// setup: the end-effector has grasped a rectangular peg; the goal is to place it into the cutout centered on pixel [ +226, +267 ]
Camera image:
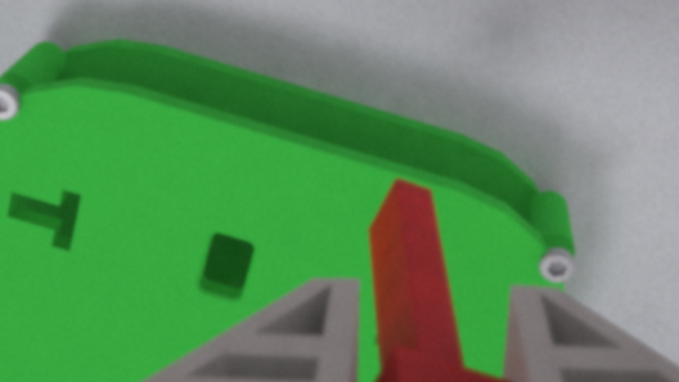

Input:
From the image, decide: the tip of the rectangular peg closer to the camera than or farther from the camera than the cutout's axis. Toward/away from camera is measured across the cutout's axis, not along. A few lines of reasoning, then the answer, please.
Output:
Tip at [399, 209], cutout at [226, 267]
Gap along the axis ≈ 8.7 mm
Pushed straight in, it lands at [404, 172]
Its miss has a component of 139.7 px closer to the camera
Scale that way ≈ 7.13 px/mm
Offset = 139.7 / 7.13 = 19.6 mm
Final answer: closer
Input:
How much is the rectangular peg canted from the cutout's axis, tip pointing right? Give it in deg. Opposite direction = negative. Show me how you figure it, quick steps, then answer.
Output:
Tip at [399, 209]
20 mm back along its center line: [416, 334]
If it were straight, that would be at [385, 322]
The difference has a component of 34.0 px right
At about 10.9 px/mm, that's 34.0 / 10.9 = 3.1 mm
Its tail end leans asin(3.1 / 20) = 9° that way, so its tip points left
Final answer: -9
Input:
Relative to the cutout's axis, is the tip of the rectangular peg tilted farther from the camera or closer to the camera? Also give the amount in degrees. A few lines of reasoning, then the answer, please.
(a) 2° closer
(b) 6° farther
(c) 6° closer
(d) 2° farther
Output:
Tip at [399, 209]
20 mm back along its center line: [416, 334]
If it were straight, that would be at [385, 322]
The difference has a component of 5.1 px farther from the camera
At about 9.13 px/mm, that's 5.1 / 9.13 = 0.6 mm
Its tail end leans asin(0.6 / 20) = 2° that way, so its tip points closer to the camera
Final answer: a
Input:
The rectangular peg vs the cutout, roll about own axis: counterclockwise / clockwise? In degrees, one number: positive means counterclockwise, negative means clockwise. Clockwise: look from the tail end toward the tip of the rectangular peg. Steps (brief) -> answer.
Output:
Across its tip, its midline runs from [381, 203] to [418, 216]
Matched to the cutout, that would run from [380, 205] to [419, 214]
So it's rolled about 9° clockwise
Final answer: -9
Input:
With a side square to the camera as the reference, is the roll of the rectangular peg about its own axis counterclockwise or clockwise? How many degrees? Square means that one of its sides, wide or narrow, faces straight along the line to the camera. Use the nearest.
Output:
clockwise, 31°
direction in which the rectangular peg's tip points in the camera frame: [-0.06, -0.41, 0.91]
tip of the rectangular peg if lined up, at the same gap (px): [209, 309]
